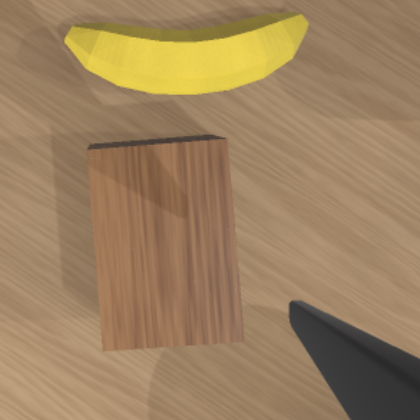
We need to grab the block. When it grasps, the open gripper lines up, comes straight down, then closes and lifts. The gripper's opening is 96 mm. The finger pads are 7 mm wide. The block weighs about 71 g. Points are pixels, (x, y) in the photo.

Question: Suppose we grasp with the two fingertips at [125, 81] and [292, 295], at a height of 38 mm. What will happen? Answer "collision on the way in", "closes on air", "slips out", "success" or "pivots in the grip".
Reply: closes on air
